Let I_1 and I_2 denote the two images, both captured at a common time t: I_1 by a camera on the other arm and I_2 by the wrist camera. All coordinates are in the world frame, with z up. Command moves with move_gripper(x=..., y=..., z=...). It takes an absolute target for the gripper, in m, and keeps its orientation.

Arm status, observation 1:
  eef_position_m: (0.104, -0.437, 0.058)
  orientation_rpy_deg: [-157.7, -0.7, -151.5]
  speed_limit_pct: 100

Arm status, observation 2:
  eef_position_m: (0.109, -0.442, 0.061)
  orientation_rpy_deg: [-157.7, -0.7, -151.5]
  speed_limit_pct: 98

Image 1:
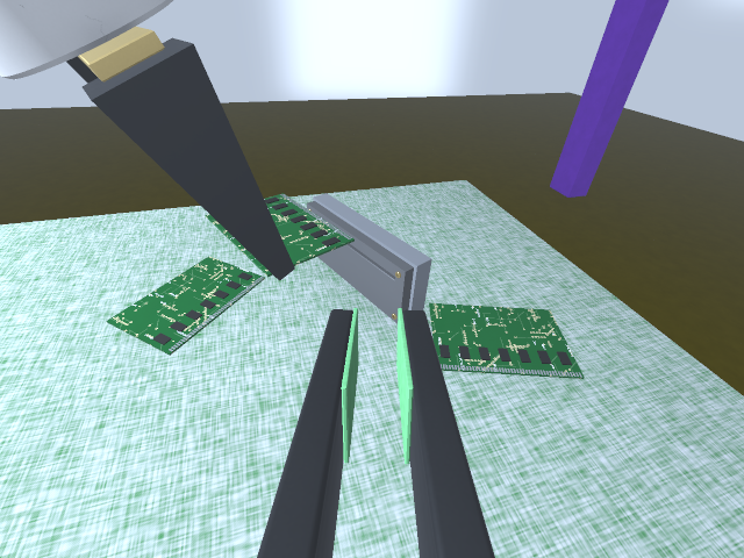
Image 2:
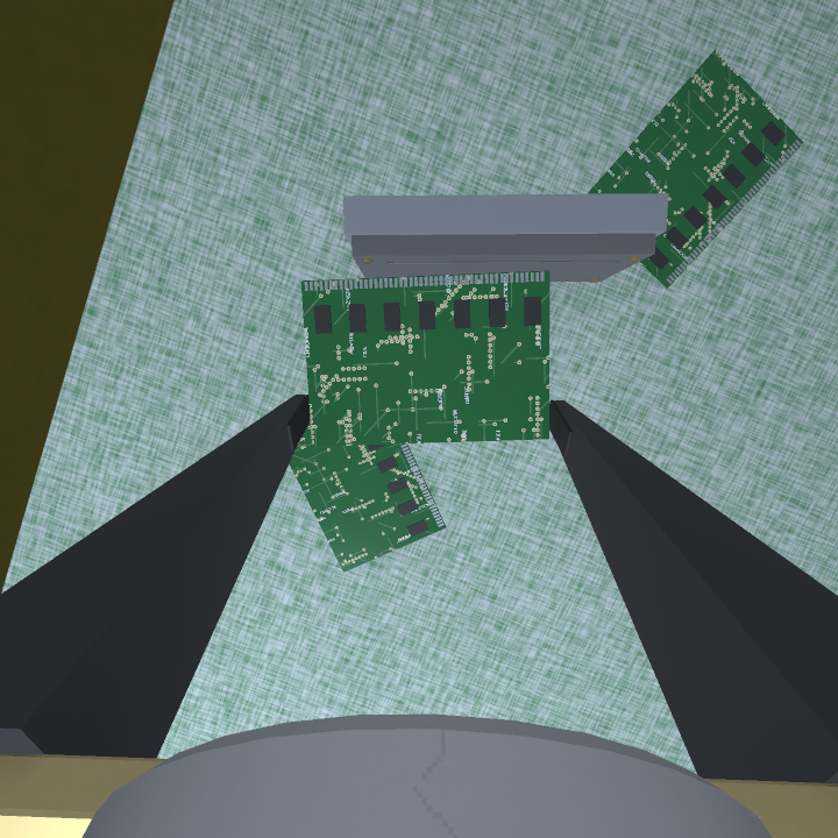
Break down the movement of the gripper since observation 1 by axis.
(0.005, -0.005, 0.003)
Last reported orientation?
[-157.7, -0.7, -151.5]
